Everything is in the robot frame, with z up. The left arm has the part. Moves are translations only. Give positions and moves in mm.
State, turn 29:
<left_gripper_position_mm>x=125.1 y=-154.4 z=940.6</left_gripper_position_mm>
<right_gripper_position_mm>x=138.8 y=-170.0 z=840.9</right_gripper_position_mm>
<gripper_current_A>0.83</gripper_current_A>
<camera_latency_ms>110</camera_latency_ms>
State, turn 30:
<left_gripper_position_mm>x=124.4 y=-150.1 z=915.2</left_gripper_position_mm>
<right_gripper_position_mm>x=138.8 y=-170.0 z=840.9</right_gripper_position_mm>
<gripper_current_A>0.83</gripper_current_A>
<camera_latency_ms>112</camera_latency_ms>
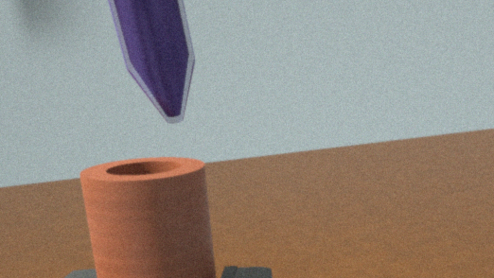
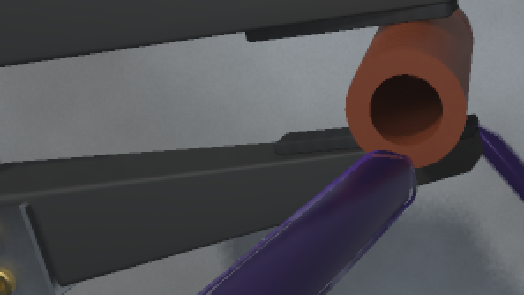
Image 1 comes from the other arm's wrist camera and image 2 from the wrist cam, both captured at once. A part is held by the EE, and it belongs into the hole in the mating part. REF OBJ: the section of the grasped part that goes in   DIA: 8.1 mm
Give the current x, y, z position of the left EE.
x=124.4 y=-150.1 z=915.2
